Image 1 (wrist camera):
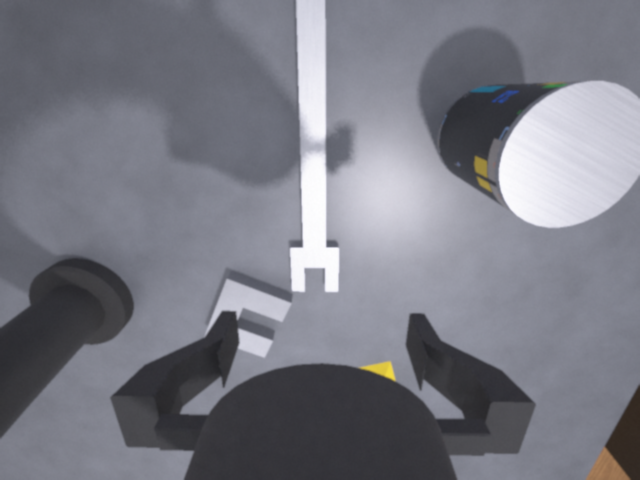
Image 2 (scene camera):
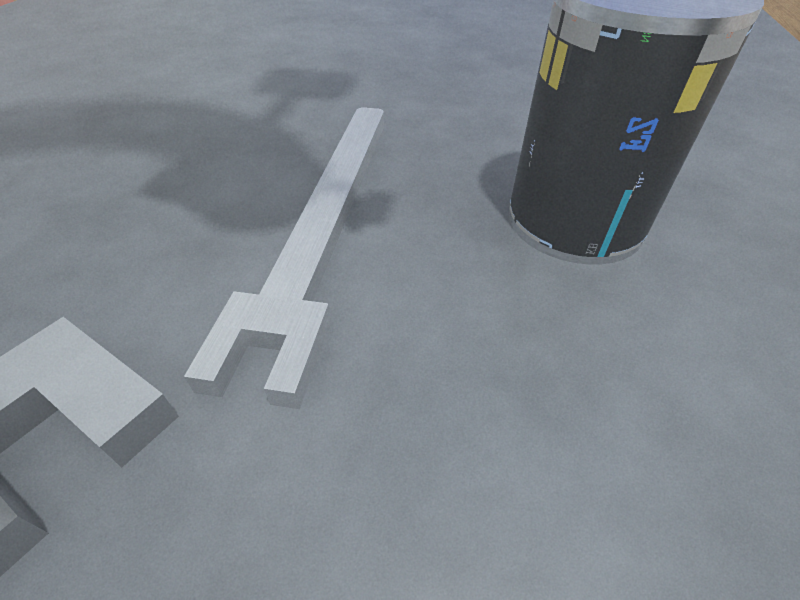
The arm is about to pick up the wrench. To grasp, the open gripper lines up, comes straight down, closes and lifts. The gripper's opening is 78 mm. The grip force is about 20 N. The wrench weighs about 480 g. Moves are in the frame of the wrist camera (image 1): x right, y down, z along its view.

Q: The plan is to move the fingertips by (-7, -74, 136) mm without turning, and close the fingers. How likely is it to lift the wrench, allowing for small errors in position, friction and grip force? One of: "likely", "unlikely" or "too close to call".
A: likely
